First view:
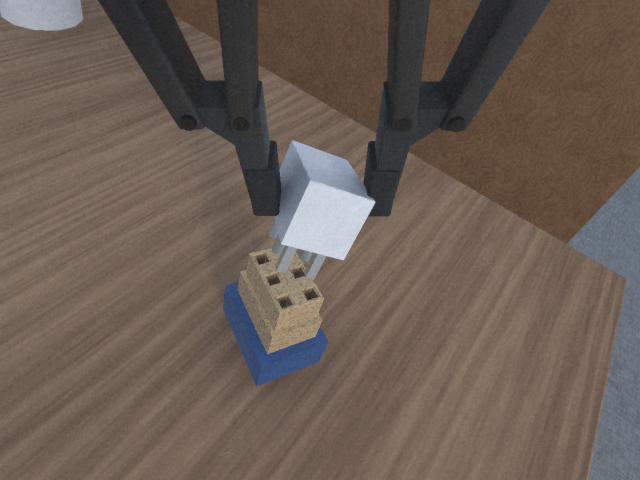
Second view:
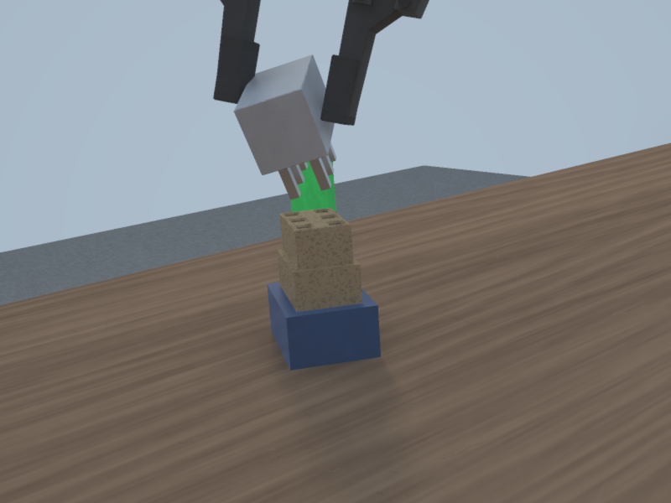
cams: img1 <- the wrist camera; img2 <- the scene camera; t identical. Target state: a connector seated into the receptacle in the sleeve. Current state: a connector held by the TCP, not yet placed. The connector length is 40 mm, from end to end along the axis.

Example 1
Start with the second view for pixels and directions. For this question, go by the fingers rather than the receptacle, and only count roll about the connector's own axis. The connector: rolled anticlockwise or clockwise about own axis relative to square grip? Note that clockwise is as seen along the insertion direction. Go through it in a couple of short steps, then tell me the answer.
Across its lower end, its midline runs from (295, 183) to (333, 172)
Square in the fingers, that would run from (296, 181) to (332, 174)
So it's rolled about 14° anticlockwise
Answer: Anticlockwise
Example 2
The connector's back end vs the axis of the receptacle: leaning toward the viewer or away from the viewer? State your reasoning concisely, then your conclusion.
If it were straight, the connector would be seen about 81° from end-on
It's seen about 68° from end-on
Its back end leans 81 - 68 = 13° toward the viewer, so its lower end points away from the viewer
Answer: Toward
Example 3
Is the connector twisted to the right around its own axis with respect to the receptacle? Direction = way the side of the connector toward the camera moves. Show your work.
Across its lower end, its midline runs from (295, 183) to (333, 172)
Matched to the receptacle, that would run from (295, 186) to (333, 169)
So it's rolled about 21° to the left
Answer: No
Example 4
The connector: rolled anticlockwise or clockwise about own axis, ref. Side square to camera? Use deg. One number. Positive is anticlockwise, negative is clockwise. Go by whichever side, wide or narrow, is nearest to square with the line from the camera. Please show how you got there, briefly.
Across its lower end, its midline runs from (295, 183) to (333, 172)
Square to the camera, that would run from (295, 185) to (333, 170)
So it's rolled about 15° clockwise
Answer: -15
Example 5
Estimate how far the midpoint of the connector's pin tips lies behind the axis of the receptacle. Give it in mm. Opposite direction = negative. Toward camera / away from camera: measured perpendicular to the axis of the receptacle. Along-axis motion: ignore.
1.3
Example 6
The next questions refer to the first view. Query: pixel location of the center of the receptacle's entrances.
(286, 275)
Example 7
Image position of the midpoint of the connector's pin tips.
(289, 255)
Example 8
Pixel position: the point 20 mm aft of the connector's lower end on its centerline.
(309, 213)
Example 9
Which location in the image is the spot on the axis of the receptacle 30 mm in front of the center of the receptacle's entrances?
(298, 227)
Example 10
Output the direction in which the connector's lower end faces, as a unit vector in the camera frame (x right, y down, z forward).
[-0.41, 0.81, 0.43]
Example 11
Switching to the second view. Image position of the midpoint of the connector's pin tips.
(314, 177)
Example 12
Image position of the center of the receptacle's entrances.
(313, 218)
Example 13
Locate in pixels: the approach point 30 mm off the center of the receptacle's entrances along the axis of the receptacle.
(308, 139)
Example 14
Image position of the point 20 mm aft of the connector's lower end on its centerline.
(295, 130)
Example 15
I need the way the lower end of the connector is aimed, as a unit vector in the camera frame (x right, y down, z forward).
[0.34, 0.82, 0.45]
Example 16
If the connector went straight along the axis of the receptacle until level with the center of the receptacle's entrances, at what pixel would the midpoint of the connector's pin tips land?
(317, 217)
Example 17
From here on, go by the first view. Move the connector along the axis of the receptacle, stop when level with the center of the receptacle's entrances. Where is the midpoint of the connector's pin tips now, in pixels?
(283, 277)
